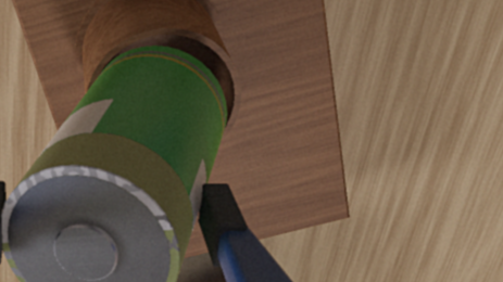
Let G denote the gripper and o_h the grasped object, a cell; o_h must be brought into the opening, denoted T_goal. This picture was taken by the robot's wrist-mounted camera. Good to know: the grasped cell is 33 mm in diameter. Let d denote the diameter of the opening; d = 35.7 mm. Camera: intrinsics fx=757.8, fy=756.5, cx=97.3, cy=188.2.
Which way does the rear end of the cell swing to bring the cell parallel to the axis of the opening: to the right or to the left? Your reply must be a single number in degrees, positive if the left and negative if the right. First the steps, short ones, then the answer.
Tip at (158, 110)
50 mm back along its center line: (103, 217)
If it were straight, that would be at (188, 231)
The difference has a component of 78.6 px to the left
At about 5.36 px/mm, that's 78.6 / 5.36 = 14.7 mm
Its rear end leans asin(14.7 / 50) = 17° that way, so its tip points to the right
=> -17
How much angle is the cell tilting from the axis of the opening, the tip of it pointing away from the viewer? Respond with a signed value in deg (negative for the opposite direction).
+7
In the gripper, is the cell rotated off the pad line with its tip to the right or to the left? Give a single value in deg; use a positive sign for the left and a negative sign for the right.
-18
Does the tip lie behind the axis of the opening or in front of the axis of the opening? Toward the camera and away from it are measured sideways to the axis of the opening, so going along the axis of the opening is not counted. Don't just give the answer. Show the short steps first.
Tip at (158, 110), opening at (163, 102)
Gap along the axis ≈ 6.3 mm
Pushed straight in, it lands at (155, 99)
Its miss has a component of 5.0 px toward the viewer
Scale that way ≈ 3.59 px/mm
Offset = 5.0 / 3.59 = 1.4 mm
=> in front
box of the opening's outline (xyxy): [92, 34, 234, 163]
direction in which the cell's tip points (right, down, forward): [0.27, -0.49, 0.83]
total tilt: 18 degrees
